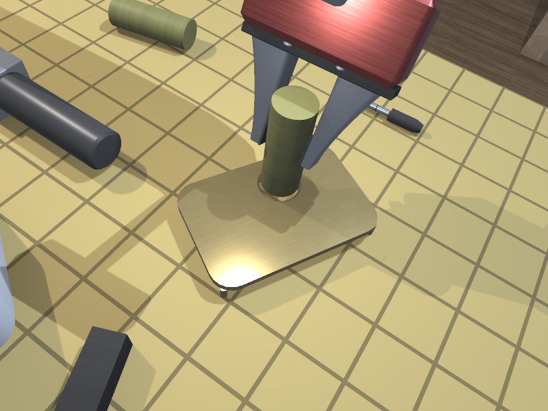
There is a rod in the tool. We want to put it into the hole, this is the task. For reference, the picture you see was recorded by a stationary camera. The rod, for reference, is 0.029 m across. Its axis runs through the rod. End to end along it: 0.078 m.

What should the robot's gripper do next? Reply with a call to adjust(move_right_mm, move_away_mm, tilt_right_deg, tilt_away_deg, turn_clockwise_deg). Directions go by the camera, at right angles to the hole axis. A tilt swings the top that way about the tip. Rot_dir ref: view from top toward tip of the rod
adjust(0.0, 0.0, 0, 0, 0)

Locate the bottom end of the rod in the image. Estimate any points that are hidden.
(279, 181)

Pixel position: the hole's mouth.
(279, 183)

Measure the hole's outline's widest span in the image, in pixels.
39

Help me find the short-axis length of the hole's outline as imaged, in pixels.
31

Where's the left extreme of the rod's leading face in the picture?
(260, 177)

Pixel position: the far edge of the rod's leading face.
(282, 166)

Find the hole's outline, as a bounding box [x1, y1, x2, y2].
[260, 168, 298, 199]

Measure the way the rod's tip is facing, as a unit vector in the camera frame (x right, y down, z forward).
[-0.11, 0.55, 0.83]

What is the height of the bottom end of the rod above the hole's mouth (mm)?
2.9

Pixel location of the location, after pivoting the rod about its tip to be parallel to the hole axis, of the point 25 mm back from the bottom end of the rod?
(284, 159)

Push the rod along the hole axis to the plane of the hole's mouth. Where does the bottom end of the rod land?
(279, 183)

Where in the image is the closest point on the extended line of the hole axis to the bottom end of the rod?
(280, 181)
